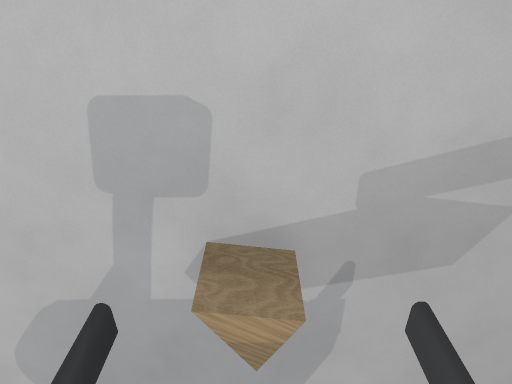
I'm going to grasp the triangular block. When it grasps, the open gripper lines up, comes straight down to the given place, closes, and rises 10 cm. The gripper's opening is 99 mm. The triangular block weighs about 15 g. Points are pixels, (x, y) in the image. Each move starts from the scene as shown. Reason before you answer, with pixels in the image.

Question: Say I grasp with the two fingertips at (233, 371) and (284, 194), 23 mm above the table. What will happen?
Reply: Way in: clear.
The fingers overlap it by 17 mm from their tips.
Width at the pads: 29 mm
Once gripped, the pads press on it about 25° from head-on.
Weight: about 15 g
Center of mass: (252, 295), 4 mm horizontally from the middle of where it's gripped
The pads can hold that.
Answer: It's held firmly, and lifts cleanly.

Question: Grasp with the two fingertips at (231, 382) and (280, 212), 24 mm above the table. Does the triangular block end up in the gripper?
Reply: Way in: clear.
The fingers overlap it by 16 mm from their tips.
Width at the pads: 30 mm
Once gripped, the pads press on it about 5° from head-on.
Weight: about 15 g
Center of mass: (252, 295), 4 mm horizontally from the middle of where it's gripped
The pads can hold that.
Answer: Yes.

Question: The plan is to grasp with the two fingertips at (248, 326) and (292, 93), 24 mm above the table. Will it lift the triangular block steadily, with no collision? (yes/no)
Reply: Way in: a finger hits the triangular block at (257, 369).
Answer: no
